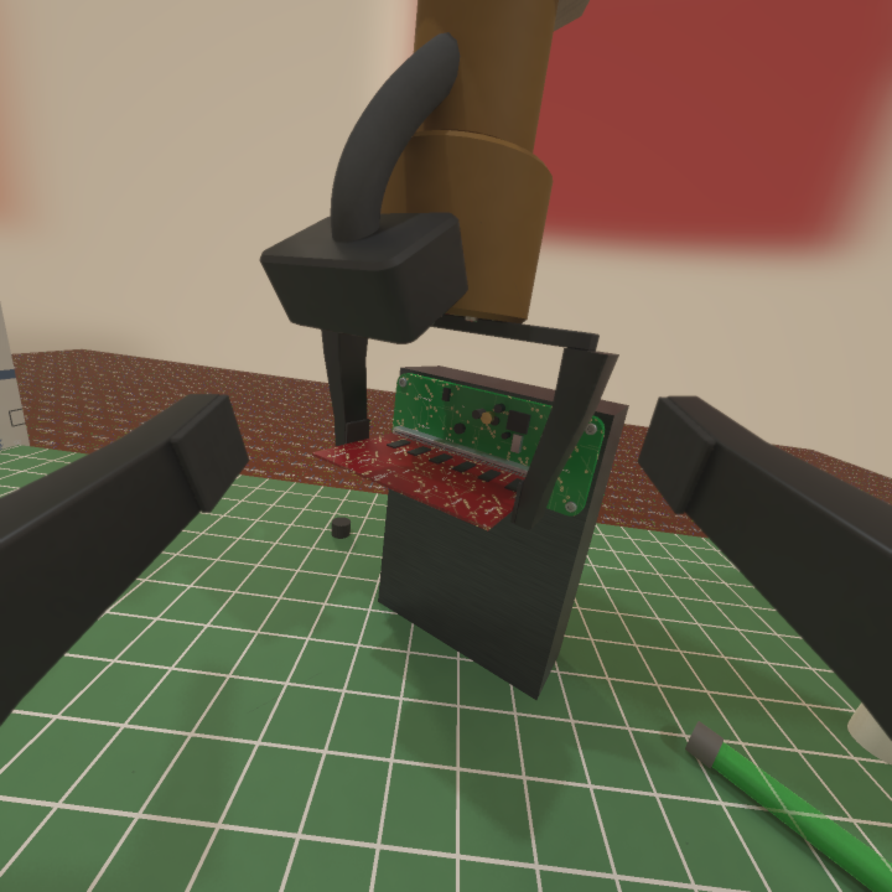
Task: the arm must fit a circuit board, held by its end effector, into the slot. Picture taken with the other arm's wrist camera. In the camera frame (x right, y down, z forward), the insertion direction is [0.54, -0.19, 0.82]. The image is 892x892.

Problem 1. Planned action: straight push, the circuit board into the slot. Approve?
Yes. It's lined up and straight, so guide it straight in.
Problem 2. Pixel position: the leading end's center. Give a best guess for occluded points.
(461, 455)
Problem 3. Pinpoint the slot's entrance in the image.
(462, 455)
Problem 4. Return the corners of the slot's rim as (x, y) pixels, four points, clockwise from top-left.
(397, 431), (542, 479), (541, 483), (397, 435)
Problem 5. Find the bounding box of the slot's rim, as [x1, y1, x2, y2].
[397, 431, 542, 483]
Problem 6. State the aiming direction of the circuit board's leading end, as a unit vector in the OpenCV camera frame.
[0.54, -0.19, 0.82]
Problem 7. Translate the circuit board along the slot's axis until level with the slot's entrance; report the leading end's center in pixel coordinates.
(462, 455)
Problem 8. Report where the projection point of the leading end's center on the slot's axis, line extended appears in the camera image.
(461, 455)
